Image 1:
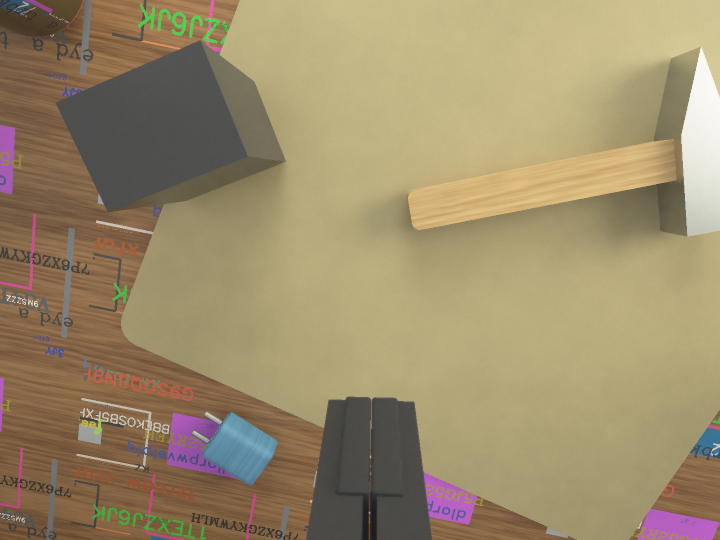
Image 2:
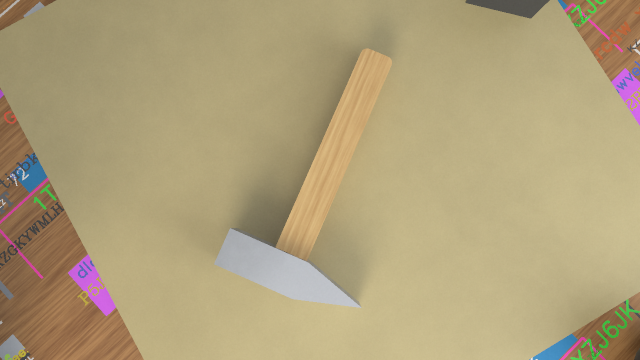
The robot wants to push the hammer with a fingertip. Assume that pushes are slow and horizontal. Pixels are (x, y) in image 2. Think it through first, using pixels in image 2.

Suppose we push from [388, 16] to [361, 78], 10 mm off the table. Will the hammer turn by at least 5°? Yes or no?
Center of mass: [284, 258]
Looking along the push, its line passes 2 mm right of the center of mass.
That leaves almost no lever to turn it.
Answer: No
